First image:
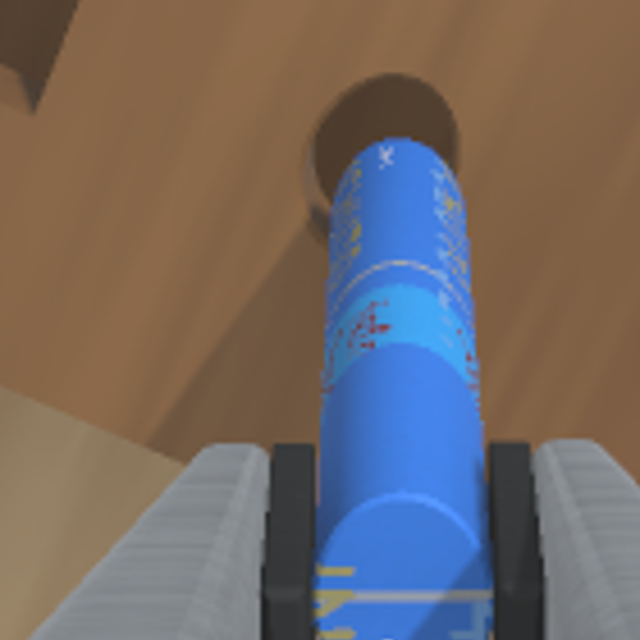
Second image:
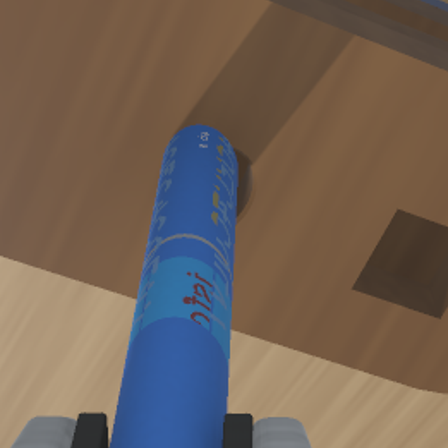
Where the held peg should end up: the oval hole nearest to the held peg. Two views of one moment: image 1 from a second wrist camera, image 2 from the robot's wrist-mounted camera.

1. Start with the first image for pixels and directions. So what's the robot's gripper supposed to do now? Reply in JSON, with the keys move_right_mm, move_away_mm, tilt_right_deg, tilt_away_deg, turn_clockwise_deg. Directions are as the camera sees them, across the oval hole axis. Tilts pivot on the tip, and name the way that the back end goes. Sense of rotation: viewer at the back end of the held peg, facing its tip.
{"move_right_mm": -2.1, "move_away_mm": -3.3, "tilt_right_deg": -4, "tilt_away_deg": 0, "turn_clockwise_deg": 25}
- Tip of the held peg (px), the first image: (398, 225)
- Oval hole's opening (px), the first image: (378, 169)
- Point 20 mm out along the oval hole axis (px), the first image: (352, 275)
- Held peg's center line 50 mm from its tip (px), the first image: (402, 581)
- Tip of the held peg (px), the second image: (200, 169)
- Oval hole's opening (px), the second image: (212, 193)
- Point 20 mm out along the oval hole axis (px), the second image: (217, 304)
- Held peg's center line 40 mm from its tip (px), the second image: (170, 428)
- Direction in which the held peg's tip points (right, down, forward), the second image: [0.01, -0.35, 0.94]
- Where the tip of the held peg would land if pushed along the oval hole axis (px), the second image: (200, 167)
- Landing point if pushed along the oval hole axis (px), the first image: (399, 222)

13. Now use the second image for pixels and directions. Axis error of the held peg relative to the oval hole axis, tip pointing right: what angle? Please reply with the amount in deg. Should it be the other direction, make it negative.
4

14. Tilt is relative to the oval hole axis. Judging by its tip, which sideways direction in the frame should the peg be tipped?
Left
